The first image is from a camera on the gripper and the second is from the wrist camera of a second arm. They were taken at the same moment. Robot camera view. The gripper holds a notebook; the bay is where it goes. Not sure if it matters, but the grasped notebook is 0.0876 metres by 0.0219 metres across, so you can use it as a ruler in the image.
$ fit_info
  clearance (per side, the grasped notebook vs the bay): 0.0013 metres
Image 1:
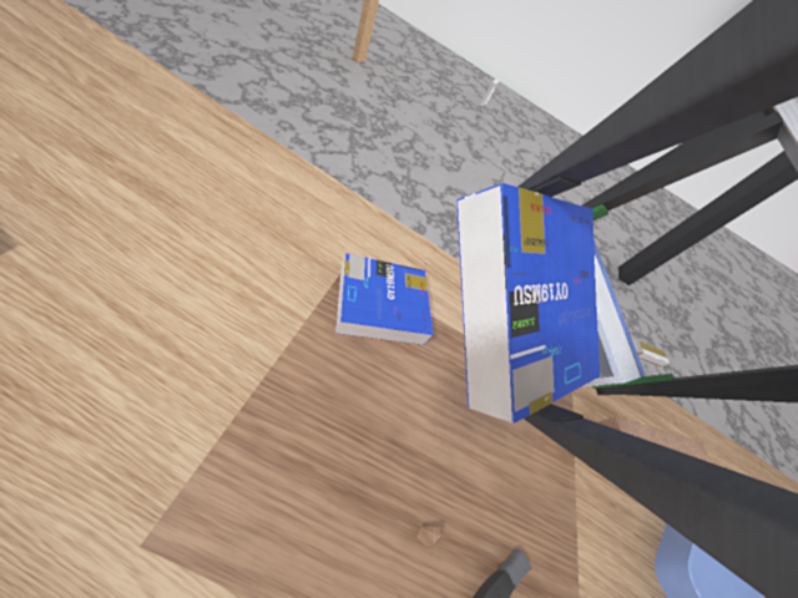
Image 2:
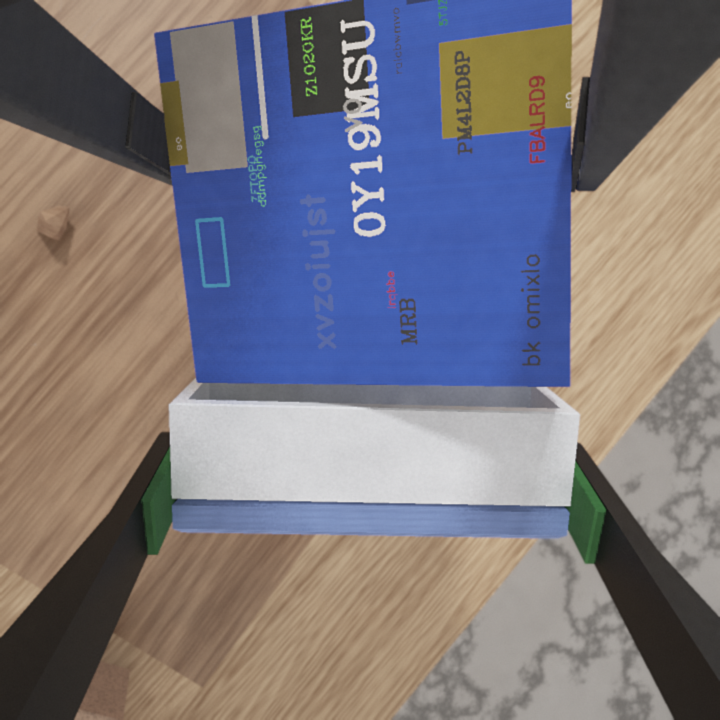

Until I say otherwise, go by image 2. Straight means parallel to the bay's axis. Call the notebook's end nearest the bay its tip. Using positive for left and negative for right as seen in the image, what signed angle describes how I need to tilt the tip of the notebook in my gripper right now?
6°
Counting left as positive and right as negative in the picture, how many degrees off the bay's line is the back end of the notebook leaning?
6°
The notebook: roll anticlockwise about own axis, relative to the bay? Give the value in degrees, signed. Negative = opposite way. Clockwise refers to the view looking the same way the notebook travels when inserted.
-18
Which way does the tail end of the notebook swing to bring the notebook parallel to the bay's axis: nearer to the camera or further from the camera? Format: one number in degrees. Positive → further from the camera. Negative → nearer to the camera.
1
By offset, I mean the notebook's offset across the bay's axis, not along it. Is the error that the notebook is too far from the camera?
No
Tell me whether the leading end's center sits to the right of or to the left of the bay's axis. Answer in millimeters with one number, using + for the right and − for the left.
1
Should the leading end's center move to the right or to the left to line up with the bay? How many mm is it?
1 mm left
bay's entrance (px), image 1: [563, 301]
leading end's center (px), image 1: [574, 294]
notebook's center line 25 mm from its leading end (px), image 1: [552, 296]
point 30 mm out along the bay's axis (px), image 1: [535, 299]
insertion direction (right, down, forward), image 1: [0.81, 0.03, 0.58]
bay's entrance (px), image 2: [373, 391]
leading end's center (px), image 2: [379, 373]
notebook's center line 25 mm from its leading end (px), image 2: [373, 270]
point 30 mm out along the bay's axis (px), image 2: [378, 275]
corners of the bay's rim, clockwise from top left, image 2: [209, 375], [531, 383], [560, 408], [187, 399]
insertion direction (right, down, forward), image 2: [-0.03, 0.98, 0.20]
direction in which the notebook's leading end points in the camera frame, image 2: [0.06, 0.98, 0.21]
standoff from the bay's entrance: 7 mm
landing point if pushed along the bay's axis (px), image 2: [378, 401]
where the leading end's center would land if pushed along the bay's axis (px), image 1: [580, 294]
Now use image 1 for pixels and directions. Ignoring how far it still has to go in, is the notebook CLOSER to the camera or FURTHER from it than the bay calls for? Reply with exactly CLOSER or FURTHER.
CLOSER
